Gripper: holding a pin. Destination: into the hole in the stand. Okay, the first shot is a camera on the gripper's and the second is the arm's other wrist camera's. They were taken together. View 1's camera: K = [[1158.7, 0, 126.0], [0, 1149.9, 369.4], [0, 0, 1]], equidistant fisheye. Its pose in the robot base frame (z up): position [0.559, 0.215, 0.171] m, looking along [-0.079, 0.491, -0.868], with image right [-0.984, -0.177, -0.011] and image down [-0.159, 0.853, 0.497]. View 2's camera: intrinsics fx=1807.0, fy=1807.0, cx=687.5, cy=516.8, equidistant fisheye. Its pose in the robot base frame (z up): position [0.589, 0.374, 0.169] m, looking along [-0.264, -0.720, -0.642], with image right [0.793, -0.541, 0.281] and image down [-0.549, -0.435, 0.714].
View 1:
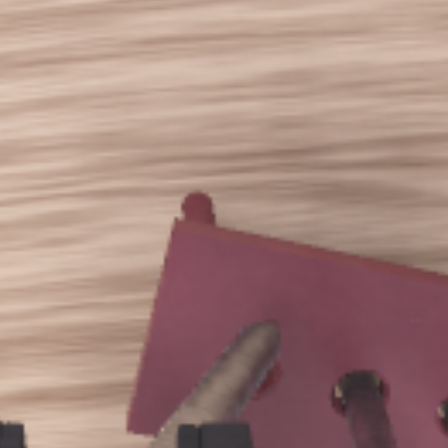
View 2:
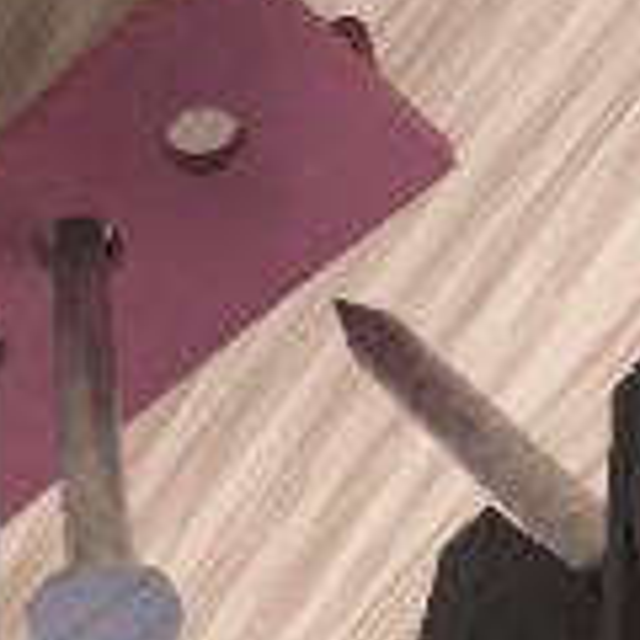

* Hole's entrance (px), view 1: (250, 374)
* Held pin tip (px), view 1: (274, 323)
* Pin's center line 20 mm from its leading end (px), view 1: (234, 378)
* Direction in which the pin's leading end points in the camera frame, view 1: [0.35, -0.36, 0.87]
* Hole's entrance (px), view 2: (203, 145)
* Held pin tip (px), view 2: (337, 301)
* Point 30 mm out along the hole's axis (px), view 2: (233, 350)
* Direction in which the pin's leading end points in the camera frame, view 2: [-0.58, -0.50, 0.65]
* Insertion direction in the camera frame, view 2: [-0.28, -0.71, 0.64]
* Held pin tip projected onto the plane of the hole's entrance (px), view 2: (319, 221)
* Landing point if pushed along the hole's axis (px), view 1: (265, 281)

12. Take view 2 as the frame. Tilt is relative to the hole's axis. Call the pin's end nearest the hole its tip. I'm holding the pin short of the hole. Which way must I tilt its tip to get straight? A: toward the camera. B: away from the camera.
A

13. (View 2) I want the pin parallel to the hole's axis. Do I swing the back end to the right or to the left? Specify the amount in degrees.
19 degrees left

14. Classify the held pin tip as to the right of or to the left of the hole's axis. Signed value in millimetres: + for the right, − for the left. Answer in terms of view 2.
10

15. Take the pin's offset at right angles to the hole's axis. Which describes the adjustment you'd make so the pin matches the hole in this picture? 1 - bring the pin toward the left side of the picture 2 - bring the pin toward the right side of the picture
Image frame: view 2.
1

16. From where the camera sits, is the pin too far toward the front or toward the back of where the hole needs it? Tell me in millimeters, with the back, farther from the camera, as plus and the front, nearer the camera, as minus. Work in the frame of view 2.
+12 mm

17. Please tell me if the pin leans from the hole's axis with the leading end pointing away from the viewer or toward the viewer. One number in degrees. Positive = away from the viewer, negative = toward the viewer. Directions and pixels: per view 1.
12

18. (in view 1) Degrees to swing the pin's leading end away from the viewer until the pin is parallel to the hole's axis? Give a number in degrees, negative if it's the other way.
-12

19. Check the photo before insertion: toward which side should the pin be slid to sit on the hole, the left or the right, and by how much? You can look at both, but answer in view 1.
The left, 5 mm

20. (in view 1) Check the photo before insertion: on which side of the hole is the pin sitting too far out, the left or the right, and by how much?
The right, 5 mm
